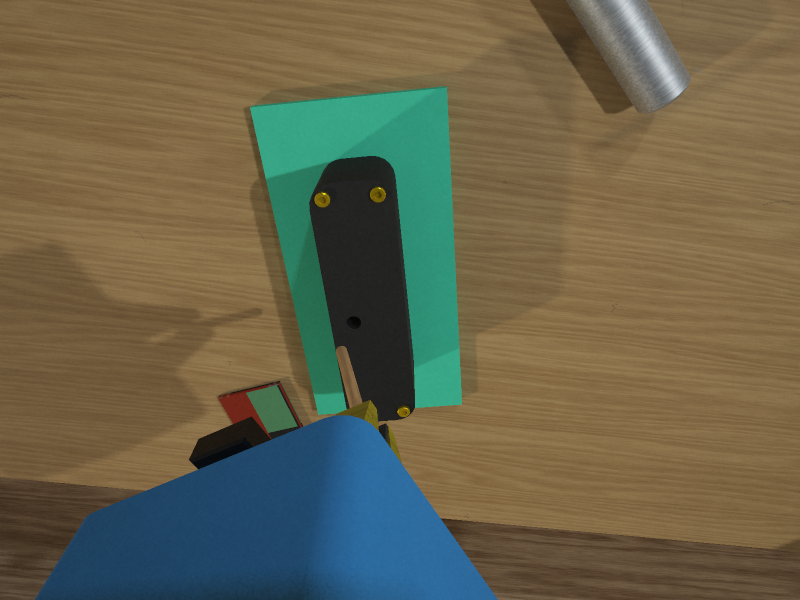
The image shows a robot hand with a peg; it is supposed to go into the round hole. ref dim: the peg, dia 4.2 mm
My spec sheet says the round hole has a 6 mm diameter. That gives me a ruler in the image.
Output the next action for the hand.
Tilt the peg's back end 11° left and 10° farther from the camera, pivoting on its tip. Shift the peg 3.1 mm right and 1.8 mm closer to the camera. Then guide it straight in.
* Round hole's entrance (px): (353, 323)
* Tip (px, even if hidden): (341, 350)
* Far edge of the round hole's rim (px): (352, 329)
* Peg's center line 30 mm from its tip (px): (352, 391)
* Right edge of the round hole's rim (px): (361, 324)
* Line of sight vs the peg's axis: 27°
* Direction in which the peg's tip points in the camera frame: [-0.22, -0.35, 0.91]
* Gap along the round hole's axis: 17.7 mm
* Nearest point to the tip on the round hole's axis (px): (350, 347)
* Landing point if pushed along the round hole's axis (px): (345, 325)
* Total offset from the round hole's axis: 3.6 mm
